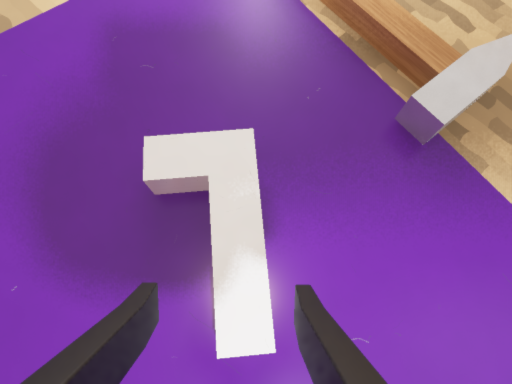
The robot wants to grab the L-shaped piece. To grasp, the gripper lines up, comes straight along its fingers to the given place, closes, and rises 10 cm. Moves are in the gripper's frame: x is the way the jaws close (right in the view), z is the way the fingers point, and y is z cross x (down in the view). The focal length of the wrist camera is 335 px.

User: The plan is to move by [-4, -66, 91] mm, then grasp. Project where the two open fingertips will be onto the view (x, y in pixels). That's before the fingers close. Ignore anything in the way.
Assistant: [190, 125] and [274, 126]

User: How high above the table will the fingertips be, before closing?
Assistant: 33 mm

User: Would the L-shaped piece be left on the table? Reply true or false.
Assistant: true

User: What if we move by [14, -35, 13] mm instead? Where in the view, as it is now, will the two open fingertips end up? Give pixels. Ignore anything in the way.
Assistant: [199, 205] and [328, 207]

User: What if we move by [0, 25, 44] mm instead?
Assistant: [184, 304] and [283, 305]

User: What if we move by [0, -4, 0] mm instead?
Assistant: [156, 291] and [293, 293]

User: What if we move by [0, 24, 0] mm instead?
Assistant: [160, 360] and [291, 362]

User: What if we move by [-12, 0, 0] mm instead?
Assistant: [126, 302] and [262, 304]

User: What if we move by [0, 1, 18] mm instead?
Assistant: [171, 281] and [289, 283]

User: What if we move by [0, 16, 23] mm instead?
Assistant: [174, 309] and [287, 311]

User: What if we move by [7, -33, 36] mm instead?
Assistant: [192, 197] and [302, 199]
